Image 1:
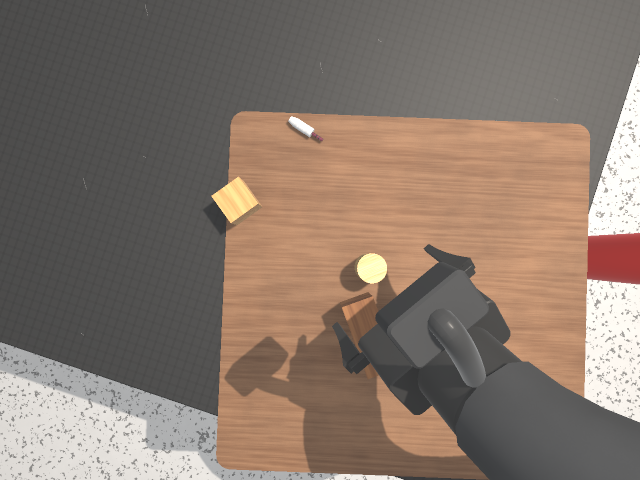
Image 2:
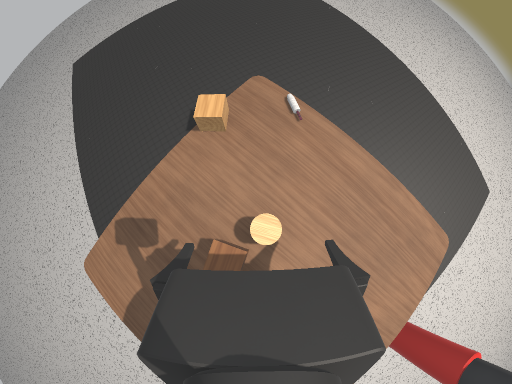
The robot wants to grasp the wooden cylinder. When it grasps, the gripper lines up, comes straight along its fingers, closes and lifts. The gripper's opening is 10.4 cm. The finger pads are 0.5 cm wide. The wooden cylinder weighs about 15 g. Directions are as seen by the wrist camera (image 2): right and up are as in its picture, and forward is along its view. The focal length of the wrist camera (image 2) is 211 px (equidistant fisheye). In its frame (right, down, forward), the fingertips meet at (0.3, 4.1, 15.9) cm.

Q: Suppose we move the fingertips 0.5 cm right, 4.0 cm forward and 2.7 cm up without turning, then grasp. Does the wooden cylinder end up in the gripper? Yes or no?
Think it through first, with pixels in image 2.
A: Open fingertips: (210, 207) and (318, 205)
Their height above the table: 3.7 cm
Way in: clear.
Between the pads: nothing. They close 0.4 cm to the side of it.
Answer: No

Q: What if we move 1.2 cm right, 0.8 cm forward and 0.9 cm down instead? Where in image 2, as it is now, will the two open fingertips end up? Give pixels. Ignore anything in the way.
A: (210, 253) and (334, 249)

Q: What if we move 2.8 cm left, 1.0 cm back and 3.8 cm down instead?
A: (162, 289) and (291, 293)

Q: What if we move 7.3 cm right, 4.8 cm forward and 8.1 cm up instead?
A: (279, 153) and (371, 154)

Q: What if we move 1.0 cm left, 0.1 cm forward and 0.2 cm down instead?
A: (182, 246) and (312, 244)

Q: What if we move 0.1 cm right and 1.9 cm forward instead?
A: (200, 239) and (319, 237)

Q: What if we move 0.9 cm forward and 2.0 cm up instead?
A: (196, 218) and (322, 215)

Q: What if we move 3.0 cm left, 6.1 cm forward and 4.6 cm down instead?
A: (186, 269) and (278, 270)
